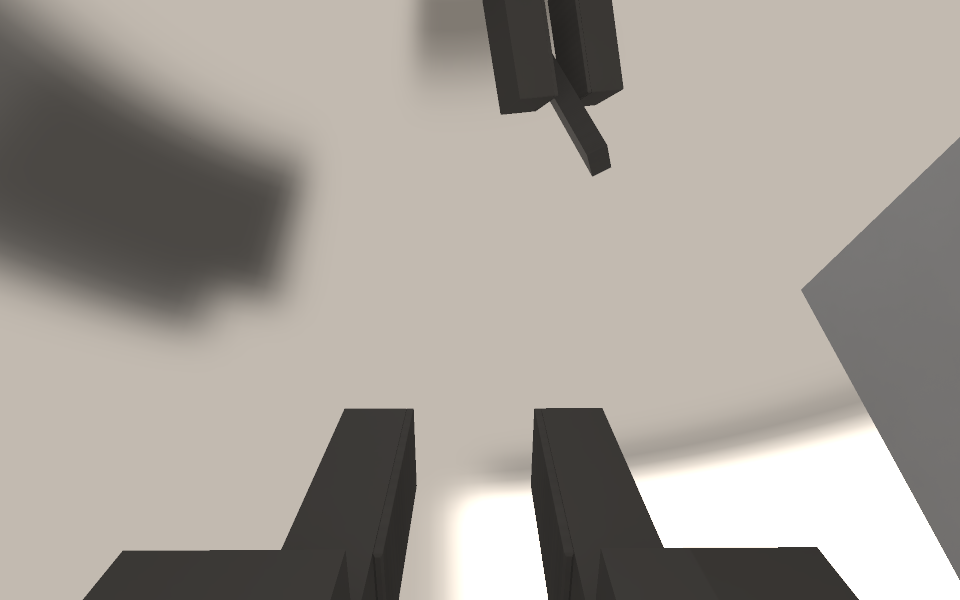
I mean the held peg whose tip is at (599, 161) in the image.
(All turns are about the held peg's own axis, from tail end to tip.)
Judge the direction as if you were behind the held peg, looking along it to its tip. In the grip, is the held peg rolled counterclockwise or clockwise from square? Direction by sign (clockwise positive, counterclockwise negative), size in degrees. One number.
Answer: 28.9
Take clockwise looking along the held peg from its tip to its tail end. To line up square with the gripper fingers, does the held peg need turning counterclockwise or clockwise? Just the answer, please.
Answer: clockwise
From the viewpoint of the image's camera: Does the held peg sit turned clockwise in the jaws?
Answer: no
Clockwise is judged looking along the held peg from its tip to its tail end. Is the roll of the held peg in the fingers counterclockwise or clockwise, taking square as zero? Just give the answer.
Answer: counterclockwise
